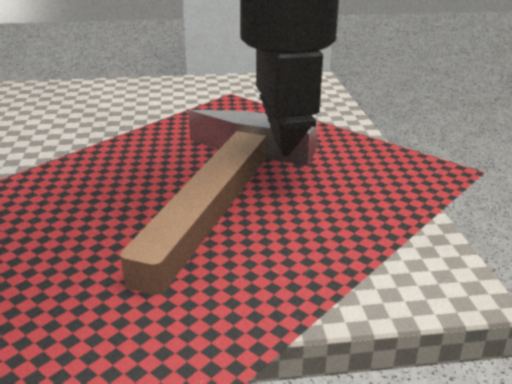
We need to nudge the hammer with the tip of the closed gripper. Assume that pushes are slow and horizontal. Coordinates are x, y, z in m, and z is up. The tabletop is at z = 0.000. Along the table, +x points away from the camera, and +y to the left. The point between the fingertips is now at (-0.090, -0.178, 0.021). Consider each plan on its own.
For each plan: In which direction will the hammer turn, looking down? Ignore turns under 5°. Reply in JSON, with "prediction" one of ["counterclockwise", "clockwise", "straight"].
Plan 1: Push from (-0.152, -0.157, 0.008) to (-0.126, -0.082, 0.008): {"prediction": "clockwise"}
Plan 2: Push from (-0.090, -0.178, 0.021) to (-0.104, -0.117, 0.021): {"prediction": "clockwise"}
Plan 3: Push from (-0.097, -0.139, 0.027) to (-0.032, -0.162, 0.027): {"prediction": "straight"}
